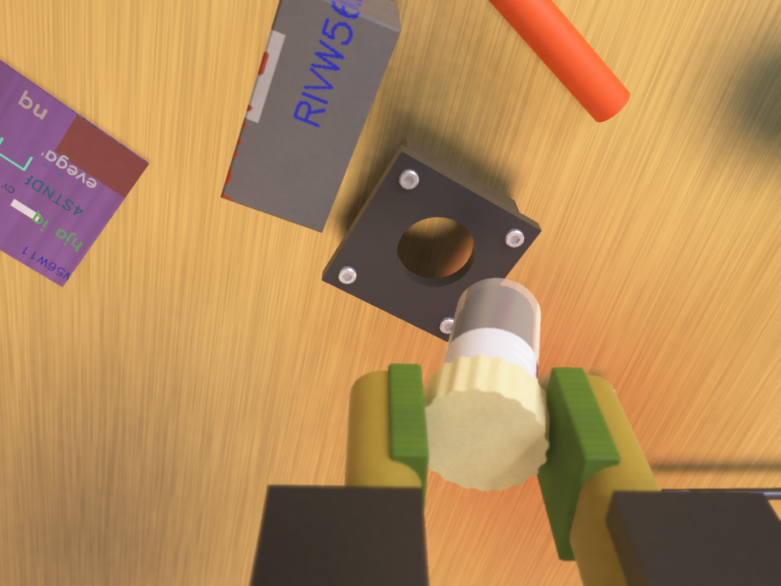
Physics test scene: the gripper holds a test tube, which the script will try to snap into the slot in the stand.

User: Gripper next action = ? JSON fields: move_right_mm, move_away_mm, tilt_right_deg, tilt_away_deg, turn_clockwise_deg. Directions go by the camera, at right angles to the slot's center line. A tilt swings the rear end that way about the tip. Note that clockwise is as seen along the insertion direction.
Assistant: {"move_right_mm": -12.8, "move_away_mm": -4.0, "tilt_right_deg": 12, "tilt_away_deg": 3, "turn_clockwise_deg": 0}
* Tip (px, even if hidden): [498, 312]
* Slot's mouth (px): [436, 253]
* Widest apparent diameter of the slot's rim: 79 px
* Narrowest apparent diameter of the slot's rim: 69 px
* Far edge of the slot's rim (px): [443, 286]
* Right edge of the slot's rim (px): [474, 244]
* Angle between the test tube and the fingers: 12.6°
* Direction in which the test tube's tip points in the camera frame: [0.21, -0.50, 0.84]
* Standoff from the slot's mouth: 29.6 mm
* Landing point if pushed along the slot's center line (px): [483, 255]
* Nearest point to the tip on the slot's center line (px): [444, 309]
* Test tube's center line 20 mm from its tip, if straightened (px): [511, 360]
